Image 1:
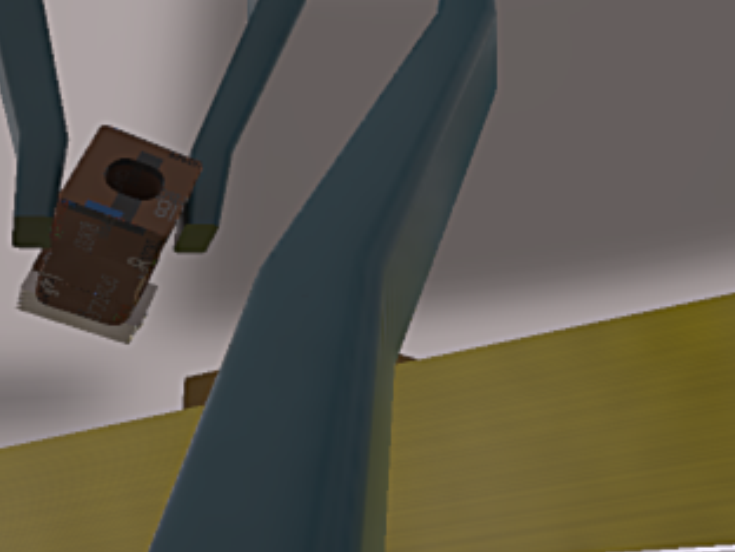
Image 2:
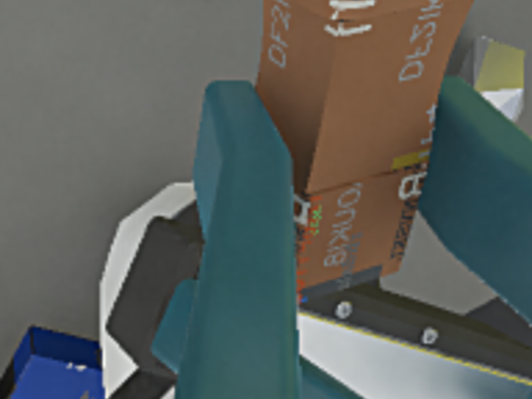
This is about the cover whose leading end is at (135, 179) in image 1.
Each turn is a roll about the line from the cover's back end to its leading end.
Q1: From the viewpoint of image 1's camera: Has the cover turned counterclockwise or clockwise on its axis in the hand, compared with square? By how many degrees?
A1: 19 deg clockwise

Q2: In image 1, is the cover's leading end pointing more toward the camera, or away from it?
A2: Toward

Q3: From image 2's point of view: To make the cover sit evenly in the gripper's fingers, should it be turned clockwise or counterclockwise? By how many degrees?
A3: 19 deg clockwise
